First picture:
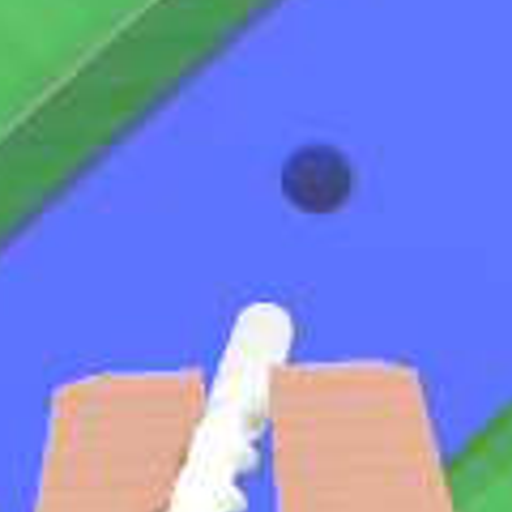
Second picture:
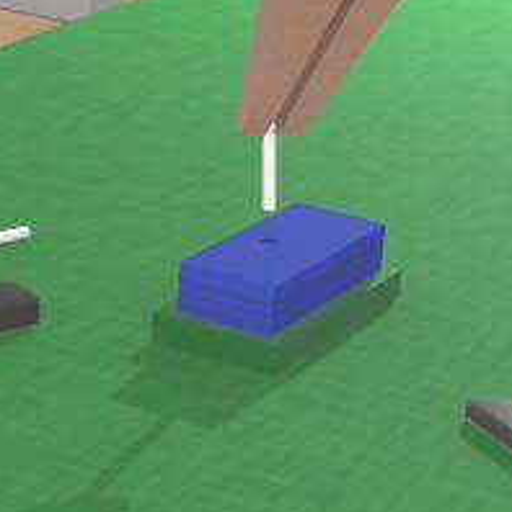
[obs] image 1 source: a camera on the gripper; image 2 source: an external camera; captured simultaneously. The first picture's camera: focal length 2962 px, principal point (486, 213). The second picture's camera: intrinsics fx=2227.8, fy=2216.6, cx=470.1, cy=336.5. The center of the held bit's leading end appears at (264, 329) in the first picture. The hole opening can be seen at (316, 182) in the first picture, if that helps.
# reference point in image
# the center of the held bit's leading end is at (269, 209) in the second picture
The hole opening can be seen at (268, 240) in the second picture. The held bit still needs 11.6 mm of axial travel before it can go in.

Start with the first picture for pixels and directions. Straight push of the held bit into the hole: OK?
Not yet. Tilt the held bit's back end 5° right, pivoting on its leading end. Shift the held bit 3.6 mm right and 7.1 mm up in the image. Then guide it straight in.

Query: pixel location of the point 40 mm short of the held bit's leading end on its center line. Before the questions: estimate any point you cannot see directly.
(209, 498)

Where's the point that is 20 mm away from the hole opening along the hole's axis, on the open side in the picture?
(329, 233)

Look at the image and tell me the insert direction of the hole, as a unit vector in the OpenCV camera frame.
[-0.09, -0.15, 0.98]

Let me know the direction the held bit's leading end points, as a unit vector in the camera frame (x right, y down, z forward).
[-0.01, -0.15, 0.99]

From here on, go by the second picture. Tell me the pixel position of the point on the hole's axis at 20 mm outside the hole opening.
(275, 171)

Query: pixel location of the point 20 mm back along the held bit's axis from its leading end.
(269, 138)

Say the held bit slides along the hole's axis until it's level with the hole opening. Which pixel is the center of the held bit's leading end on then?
(265, 249)

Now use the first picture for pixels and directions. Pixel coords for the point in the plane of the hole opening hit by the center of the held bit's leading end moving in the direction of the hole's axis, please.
(260, 294)
